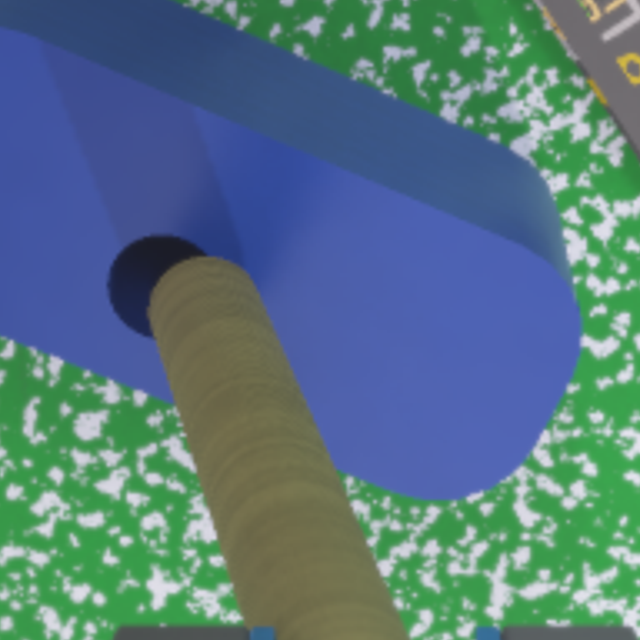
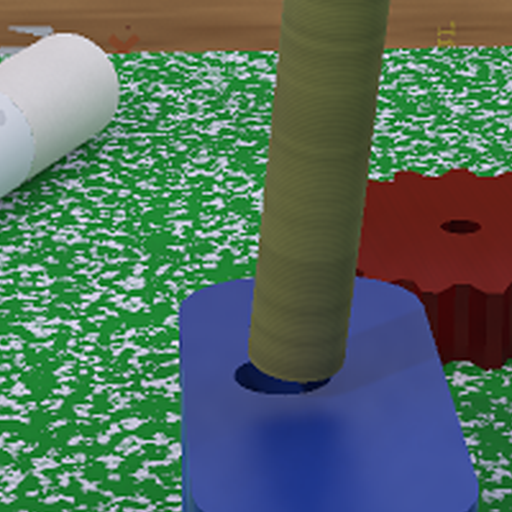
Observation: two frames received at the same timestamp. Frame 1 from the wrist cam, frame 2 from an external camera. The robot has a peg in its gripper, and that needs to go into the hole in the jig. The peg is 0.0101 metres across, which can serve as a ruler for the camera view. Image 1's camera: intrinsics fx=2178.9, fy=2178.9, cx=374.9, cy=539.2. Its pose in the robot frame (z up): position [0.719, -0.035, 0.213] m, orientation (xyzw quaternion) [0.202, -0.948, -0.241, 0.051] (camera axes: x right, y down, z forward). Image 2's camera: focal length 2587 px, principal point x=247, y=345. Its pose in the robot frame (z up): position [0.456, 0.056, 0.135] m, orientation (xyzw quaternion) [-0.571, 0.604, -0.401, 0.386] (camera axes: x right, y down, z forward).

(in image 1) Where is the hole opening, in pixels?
x=164, y=288

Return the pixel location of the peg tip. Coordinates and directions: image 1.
x=204, y=309

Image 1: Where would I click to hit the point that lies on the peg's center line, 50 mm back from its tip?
x=305, y=580

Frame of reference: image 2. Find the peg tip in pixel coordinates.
x=296, y=354

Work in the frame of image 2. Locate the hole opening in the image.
x=282, y=375

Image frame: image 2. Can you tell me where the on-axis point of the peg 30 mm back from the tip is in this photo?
x=325, y=96

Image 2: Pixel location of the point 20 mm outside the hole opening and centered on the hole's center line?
x=281, y=195

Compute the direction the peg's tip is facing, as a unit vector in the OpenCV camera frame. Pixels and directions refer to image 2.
[-0.09, 0.84, 0.54]

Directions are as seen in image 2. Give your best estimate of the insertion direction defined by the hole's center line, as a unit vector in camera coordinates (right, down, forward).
[0.01, 0.92, 0.38]

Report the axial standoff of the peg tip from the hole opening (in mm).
3.9 mm

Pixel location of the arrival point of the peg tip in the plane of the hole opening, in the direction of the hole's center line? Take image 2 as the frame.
x=296, y=389

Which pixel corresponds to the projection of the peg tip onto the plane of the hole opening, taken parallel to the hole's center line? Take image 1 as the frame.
x=207, y=293

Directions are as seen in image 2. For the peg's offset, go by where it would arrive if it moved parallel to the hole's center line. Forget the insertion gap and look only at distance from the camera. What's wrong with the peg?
Too close to the camera.

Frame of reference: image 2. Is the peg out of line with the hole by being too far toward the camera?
Yes

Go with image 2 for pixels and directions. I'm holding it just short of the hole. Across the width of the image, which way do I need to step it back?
To the left.

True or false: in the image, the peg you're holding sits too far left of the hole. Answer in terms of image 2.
False
